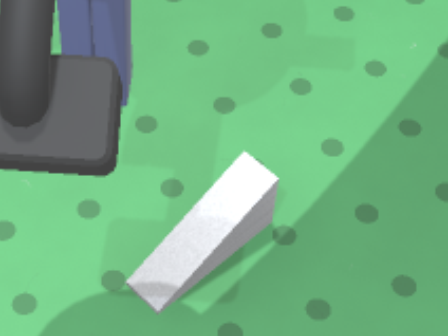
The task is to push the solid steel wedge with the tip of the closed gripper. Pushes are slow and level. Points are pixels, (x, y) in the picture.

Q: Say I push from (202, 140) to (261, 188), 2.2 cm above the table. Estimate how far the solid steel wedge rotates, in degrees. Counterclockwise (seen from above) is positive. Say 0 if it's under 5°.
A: -36
